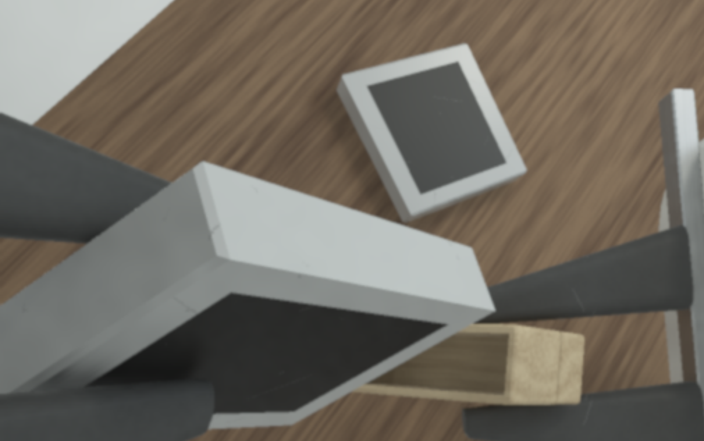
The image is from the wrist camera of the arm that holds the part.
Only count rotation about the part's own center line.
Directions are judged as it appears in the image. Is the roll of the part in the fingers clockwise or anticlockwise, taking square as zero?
Anticlockwise

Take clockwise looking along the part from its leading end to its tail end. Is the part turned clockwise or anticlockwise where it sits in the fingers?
Clockwise

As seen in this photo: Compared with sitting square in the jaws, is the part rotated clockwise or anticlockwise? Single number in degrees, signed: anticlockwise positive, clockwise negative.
27

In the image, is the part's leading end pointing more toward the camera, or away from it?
Away

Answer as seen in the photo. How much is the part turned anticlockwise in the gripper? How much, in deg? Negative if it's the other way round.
27
